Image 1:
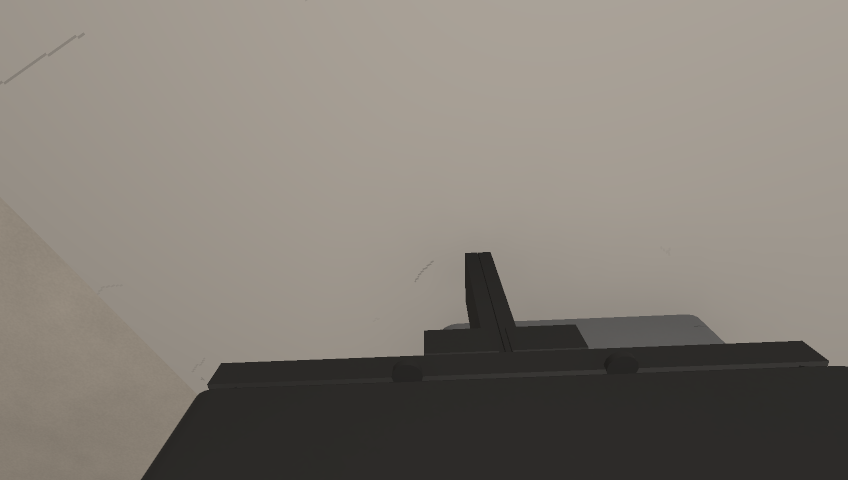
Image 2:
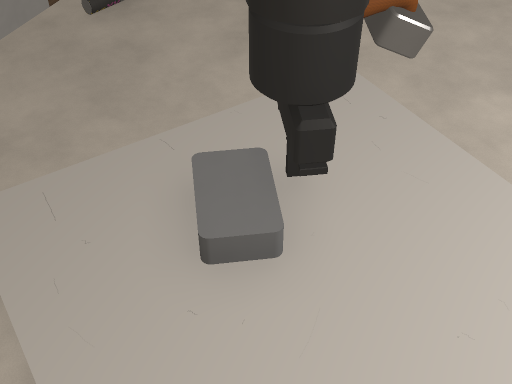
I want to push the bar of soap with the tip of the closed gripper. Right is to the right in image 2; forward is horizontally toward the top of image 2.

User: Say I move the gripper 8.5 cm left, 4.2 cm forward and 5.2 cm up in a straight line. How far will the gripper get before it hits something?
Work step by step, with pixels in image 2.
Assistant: Path of the gripper's tip: (296, 173) to (179, 81)
Height above the table: 0.6 cm to 5.8 cm
After 1.9 cm, a finger hits the bar of soap at (266, 160).
Answer: About 1.9 cm
